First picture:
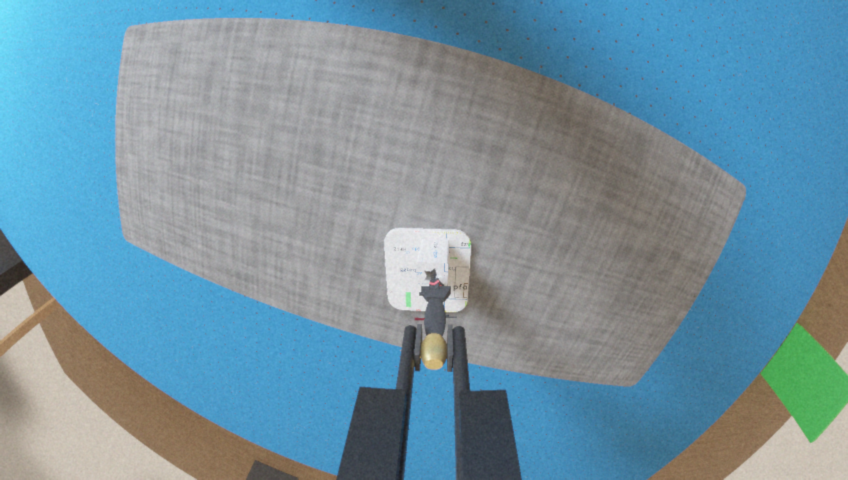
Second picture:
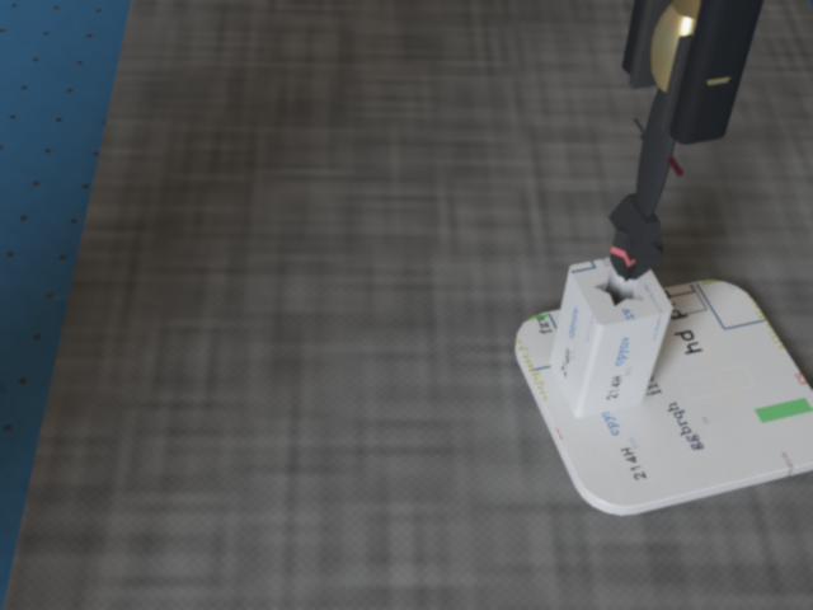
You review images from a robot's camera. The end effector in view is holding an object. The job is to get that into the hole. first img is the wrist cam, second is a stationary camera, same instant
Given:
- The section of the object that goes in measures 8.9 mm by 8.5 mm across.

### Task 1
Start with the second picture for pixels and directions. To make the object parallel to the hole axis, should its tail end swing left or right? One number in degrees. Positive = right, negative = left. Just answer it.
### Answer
+1

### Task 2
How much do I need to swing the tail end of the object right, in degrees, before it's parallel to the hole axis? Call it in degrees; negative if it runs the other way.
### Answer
+1

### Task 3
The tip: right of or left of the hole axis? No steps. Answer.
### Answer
Right

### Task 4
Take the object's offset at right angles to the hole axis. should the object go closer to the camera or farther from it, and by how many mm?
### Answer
closer to the camera, 3.5 mm

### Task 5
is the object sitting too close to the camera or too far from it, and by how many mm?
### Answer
too far from the camera, 3.5 mm

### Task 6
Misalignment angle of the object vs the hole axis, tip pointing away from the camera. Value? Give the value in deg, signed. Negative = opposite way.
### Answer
-2

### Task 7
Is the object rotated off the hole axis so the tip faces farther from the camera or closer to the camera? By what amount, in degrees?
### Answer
2° closer
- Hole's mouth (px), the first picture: (432, 275)
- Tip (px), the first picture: (436, 280)
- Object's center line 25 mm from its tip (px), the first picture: (435, 304)
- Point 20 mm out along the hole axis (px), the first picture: (429, 294)
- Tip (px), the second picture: (627, 275)
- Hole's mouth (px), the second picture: (620, 288)
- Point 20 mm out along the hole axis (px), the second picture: (637, 223)
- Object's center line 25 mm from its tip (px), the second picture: (647, 190)
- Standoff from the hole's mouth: 0.7 mm
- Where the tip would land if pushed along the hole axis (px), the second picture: (626, 277)
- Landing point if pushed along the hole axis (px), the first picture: (436, 279)

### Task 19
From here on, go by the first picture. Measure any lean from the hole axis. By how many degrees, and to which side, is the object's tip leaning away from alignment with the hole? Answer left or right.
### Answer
2 degrees, left
